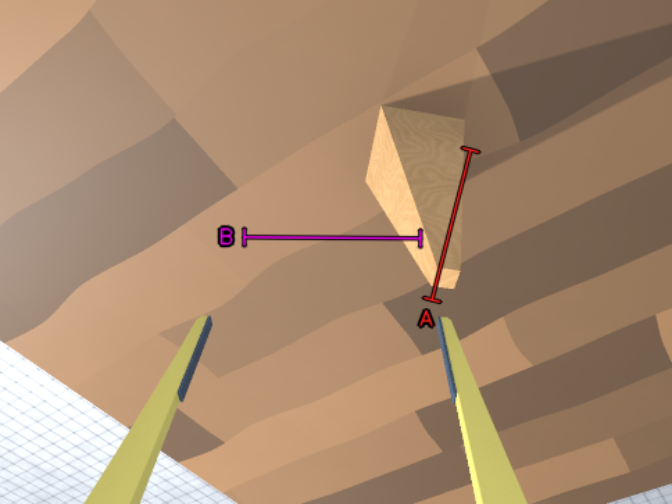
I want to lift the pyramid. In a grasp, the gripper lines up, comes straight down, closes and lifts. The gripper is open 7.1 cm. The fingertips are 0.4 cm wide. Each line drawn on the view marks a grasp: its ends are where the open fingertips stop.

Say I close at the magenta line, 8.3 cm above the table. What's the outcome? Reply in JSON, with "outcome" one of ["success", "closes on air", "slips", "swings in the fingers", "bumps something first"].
{"outcome": "bumps something first"}
